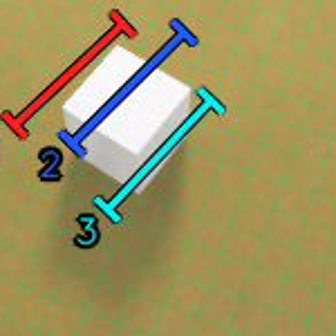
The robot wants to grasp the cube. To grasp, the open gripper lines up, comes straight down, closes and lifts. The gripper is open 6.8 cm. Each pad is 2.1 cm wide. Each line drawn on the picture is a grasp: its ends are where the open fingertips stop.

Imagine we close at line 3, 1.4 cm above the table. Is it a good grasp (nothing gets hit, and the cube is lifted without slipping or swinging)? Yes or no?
Yes
